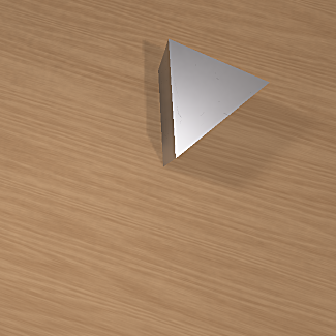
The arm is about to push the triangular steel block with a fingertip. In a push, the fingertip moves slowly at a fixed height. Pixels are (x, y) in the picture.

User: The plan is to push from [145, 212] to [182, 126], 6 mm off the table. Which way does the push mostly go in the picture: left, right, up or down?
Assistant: up

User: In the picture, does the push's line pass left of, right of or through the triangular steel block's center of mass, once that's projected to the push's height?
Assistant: Through it

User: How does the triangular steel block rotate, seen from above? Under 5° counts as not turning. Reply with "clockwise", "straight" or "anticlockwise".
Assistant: straight
